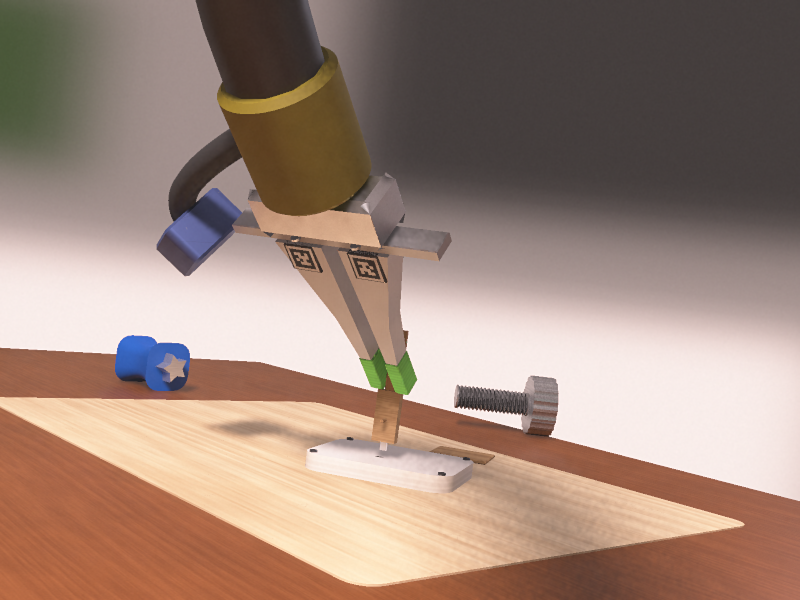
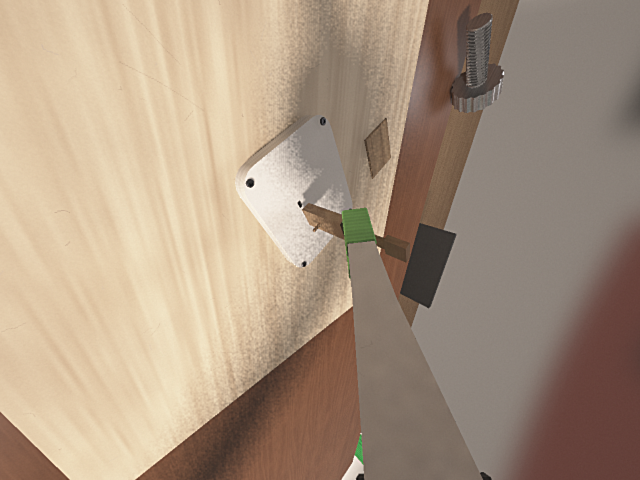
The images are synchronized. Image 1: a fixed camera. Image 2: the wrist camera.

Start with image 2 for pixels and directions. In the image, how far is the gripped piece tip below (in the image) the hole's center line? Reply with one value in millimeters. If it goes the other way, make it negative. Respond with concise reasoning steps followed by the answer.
Tip at (303, 211), hole at (300, 204)
Gap along the axis ≈ 4.5 mm
Pushed straight in, it lands at (298, 210)
Its miss has a component of 5.9 px toward the bottom of the picture
Scale that way ≈ 1.61 px/mm
Offset = 5.9 / 1.61 = 3.7 mm
Answer: 3.7
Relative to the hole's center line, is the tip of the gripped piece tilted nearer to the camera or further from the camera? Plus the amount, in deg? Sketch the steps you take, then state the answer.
If it were straight, the gripped piece would be seen about 46° from end-on
It's seen about 46° from end-on
Its rear end leans 46 - 46 = 0°
Answer: 0 deg
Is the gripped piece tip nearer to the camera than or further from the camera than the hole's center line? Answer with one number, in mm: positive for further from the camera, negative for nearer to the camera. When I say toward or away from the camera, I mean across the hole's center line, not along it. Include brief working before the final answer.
Image 2: tip at (303, 211), hole at (300, 204)
Image 1: tip at (383, 450), hole at (379, 456)
Let g be the gap along the axis, d the offset away from image 2's camera, and s the offset downward in image 2
s ≈ 3.7 mm
In image 2 it looks 3.6 mm out along the axis: 0.7 g + 0.71 d - 0.01 s = 3.6
In image 1 it looks 1.6 mm across the axis (right is positive): 0.96 d + 0.27 s = 1.6
Solving: g = 4.6 mm, d = 0.6 mm
Answer: 0.6
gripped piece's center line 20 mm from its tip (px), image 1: (387, 414)
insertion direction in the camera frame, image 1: [-0.12, 0.99, 0.00]
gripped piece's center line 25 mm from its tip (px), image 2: (334, 224)
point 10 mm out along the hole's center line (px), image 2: (311, 208)
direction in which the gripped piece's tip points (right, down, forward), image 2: [-0.72, -0.34, 0.60]
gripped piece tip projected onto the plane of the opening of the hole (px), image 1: (382, 458)
